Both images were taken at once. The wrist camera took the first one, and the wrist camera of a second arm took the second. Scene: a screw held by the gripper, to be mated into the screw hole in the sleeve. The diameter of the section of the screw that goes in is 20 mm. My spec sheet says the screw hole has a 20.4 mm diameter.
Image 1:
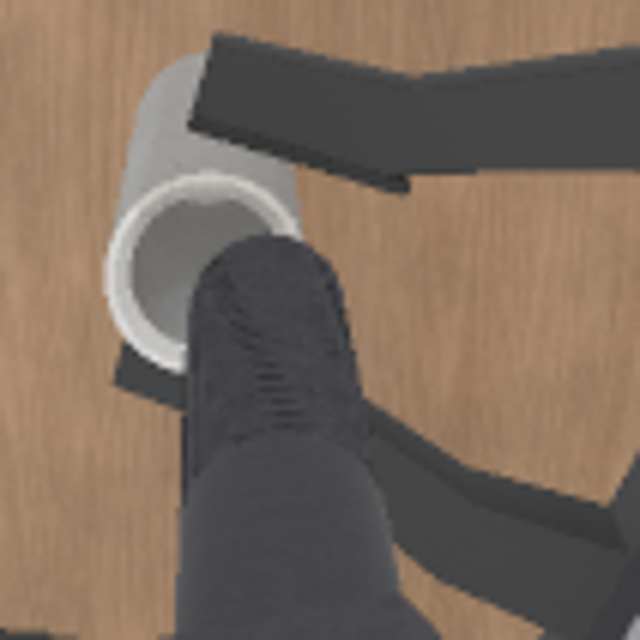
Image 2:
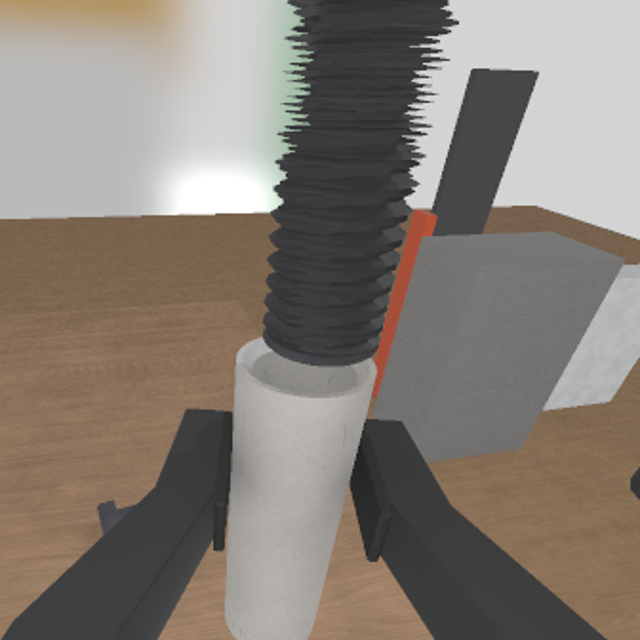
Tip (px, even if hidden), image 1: (265, 308)
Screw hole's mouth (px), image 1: (205, 277)
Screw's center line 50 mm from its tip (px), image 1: (277, 467)
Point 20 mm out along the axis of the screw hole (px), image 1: (204, 328)
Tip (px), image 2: (319, 341)
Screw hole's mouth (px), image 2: (305, 361)
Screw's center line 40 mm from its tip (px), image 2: (370, 22)
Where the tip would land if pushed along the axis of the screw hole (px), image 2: (312, 382)
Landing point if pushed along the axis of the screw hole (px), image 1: (263, 289)

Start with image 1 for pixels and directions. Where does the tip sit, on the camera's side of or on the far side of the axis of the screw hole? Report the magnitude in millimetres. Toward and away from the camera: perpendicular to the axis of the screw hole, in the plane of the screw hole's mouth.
Far side, 2.0 mm

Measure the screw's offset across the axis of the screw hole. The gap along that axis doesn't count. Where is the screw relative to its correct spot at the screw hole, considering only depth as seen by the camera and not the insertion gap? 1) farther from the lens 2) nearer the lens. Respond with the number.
1

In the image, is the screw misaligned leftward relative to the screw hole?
No

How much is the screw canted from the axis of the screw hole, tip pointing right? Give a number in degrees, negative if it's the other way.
0
